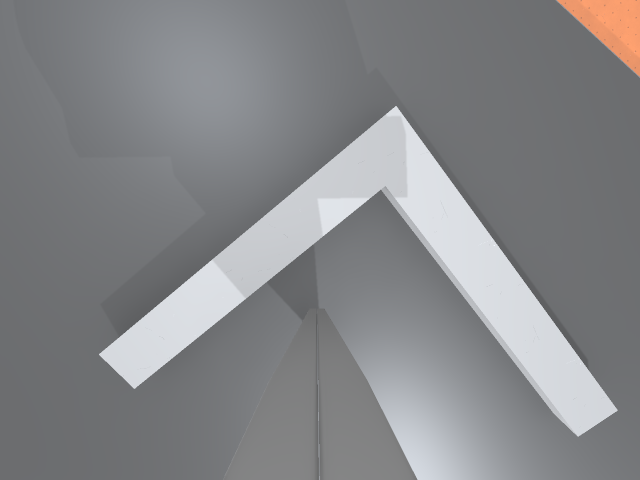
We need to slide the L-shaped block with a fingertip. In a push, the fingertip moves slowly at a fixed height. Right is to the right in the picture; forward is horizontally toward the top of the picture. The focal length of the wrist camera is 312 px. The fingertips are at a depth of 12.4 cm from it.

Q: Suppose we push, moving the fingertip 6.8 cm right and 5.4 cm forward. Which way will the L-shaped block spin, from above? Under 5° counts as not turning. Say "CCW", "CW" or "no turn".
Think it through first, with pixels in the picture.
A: The push goes from (317, 323) to (498, 187).
In the picture, it goes mostly right.
The center of mass is at (377, 276).
The push's line passes through the center of mass.
Pushing right, through the center of mass, slides it with almost no turn.
Answer: no turn

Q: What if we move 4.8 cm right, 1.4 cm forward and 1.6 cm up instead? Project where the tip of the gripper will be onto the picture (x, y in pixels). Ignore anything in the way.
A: (458, 304)

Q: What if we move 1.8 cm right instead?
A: (361, 323)

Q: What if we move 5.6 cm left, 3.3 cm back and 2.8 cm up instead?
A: (145, 458)

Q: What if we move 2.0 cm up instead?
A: (317, 349)
